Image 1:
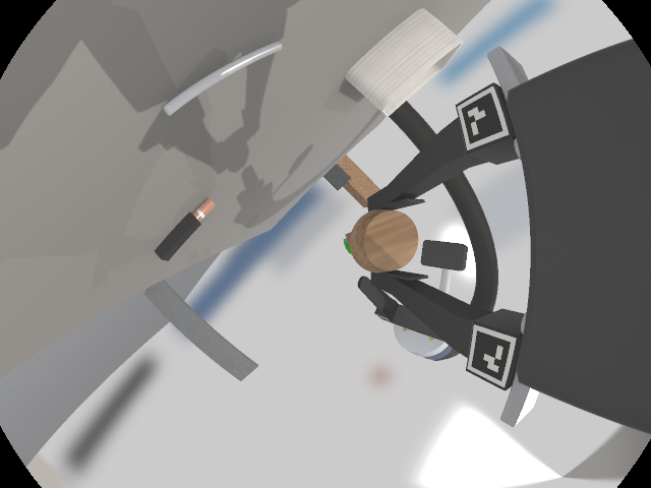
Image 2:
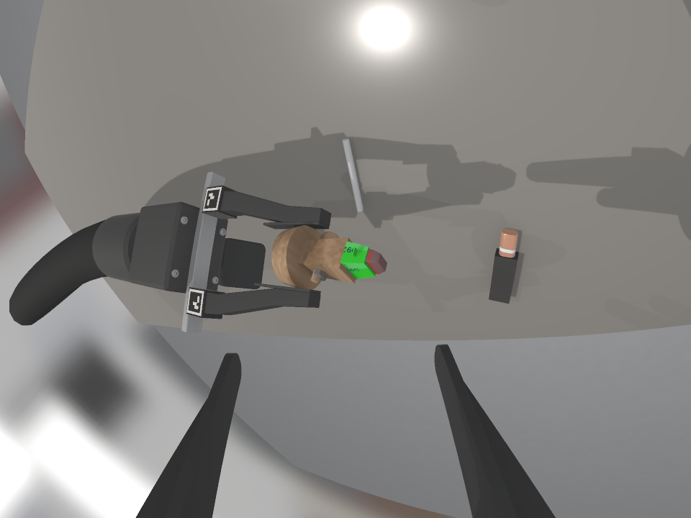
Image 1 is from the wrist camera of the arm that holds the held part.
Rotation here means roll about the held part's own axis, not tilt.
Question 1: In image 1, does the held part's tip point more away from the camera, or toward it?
away
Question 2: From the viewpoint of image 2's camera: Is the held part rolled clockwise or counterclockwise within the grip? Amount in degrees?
clockwise, 18 degrees
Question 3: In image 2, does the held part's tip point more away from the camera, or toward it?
toward
